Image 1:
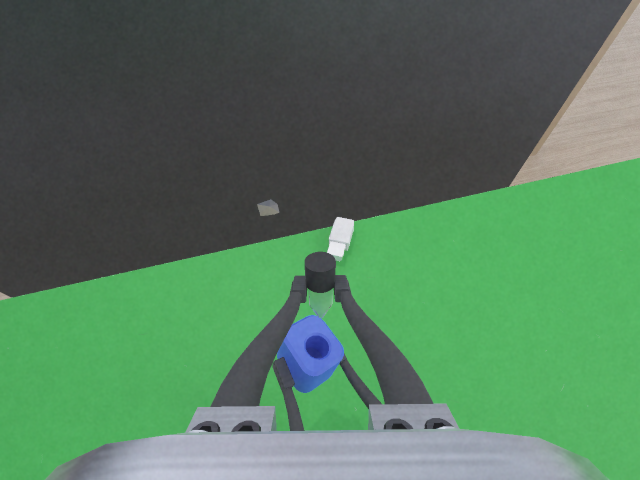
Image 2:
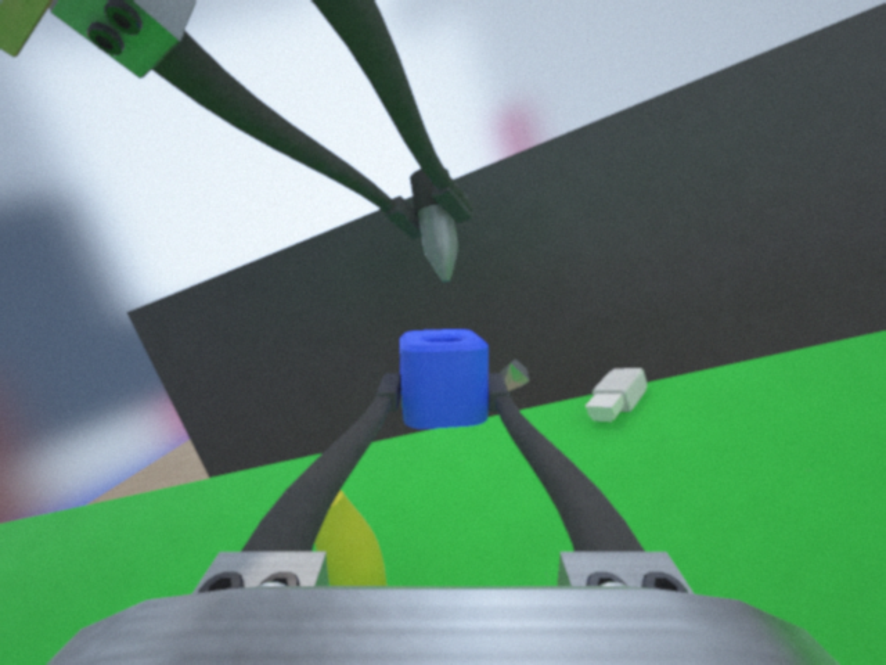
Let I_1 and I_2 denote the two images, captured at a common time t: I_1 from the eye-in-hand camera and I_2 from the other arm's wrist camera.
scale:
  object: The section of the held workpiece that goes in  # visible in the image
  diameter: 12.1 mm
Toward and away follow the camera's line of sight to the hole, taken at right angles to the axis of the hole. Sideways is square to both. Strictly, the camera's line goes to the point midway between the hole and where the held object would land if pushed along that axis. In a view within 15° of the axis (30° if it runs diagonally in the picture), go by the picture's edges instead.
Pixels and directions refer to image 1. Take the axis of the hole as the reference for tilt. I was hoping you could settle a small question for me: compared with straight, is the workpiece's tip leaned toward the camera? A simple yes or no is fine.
Yes
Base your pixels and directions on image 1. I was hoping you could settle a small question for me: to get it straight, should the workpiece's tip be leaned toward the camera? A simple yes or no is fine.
No
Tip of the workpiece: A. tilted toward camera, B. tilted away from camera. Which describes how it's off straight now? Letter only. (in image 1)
A
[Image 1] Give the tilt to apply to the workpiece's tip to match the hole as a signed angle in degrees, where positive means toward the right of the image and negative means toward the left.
-15.7°
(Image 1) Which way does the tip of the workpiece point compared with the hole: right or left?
Right
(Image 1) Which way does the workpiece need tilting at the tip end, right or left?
Left
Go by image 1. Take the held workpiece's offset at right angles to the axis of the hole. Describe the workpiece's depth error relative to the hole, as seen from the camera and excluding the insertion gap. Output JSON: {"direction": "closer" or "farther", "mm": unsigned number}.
{"direction": "farther", "mm": 5.6}
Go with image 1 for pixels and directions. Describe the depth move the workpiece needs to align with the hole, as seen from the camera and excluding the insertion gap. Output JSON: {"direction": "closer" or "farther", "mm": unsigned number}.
{"direction": "closer", "mm": 5.6}
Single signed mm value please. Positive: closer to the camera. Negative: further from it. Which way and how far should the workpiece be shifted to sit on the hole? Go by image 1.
5.6
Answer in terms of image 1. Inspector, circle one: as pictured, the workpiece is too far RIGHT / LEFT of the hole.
Left
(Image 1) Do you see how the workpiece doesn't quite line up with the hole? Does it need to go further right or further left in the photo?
It needs to go further right.
